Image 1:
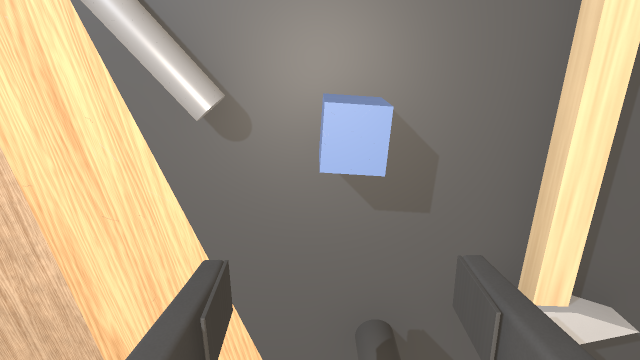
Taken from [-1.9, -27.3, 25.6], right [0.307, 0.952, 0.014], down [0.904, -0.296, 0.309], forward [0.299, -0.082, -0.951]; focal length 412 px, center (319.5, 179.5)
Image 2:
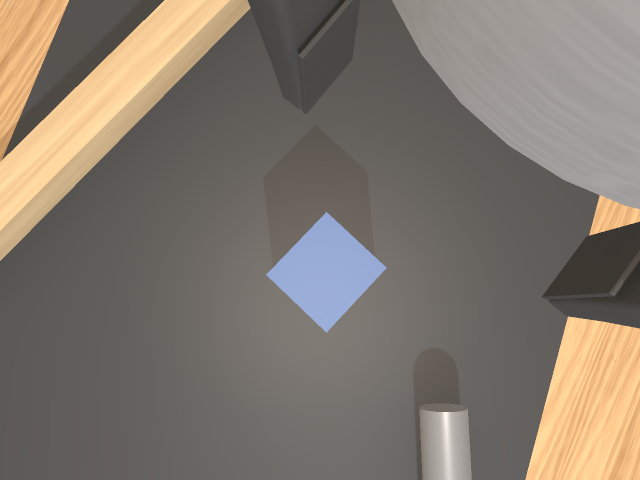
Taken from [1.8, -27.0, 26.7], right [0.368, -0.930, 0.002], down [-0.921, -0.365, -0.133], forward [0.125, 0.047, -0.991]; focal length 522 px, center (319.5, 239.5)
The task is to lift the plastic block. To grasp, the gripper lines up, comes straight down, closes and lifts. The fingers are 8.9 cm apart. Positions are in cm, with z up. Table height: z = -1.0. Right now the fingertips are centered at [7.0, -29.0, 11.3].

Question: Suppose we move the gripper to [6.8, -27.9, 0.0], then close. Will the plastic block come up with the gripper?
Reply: No.
